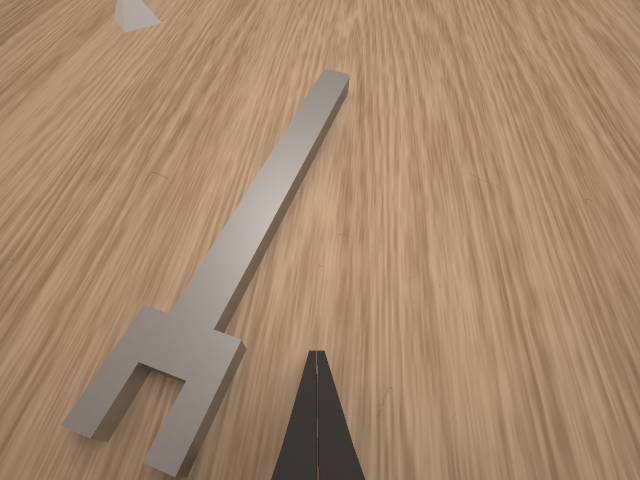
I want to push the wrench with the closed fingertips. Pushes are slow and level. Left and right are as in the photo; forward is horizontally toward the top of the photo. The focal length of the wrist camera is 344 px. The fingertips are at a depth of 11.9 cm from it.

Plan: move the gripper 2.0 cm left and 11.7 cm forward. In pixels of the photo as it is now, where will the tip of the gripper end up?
(280, 140)

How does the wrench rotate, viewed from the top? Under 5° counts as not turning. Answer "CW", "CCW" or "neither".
CCW
